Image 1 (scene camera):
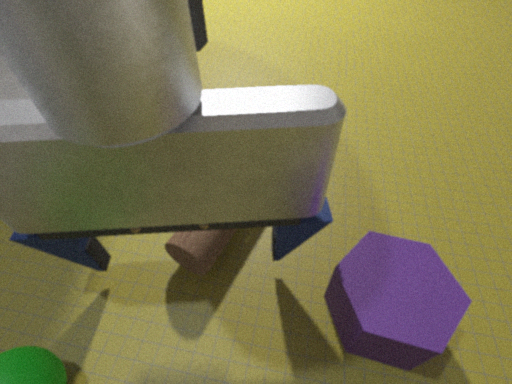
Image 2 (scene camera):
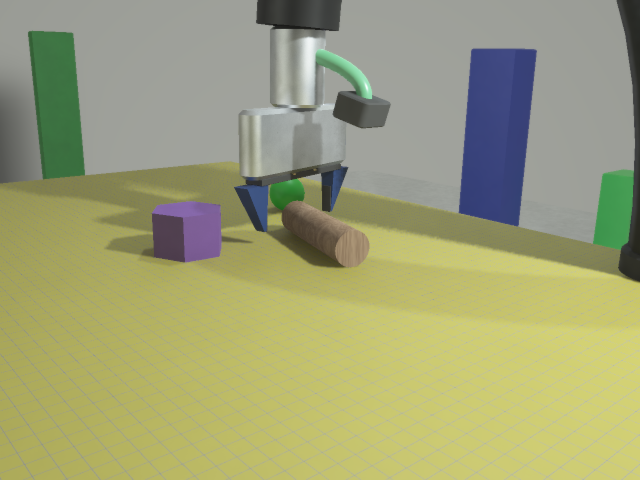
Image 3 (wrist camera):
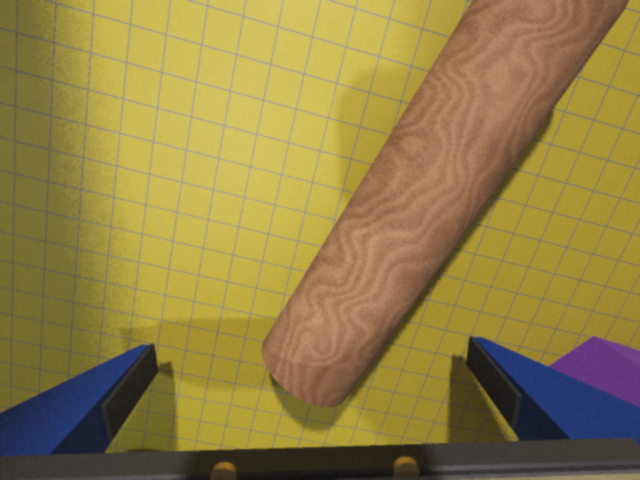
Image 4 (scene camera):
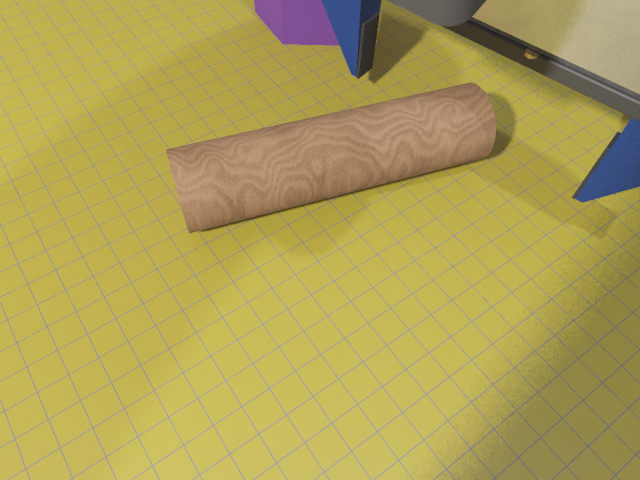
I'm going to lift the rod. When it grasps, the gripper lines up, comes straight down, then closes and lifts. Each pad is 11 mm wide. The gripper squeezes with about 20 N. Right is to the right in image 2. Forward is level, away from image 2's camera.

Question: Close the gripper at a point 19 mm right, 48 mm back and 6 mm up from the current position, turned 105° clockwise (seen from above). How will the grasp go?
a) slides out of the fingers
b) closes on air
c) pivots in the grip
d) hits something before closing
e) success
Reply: d
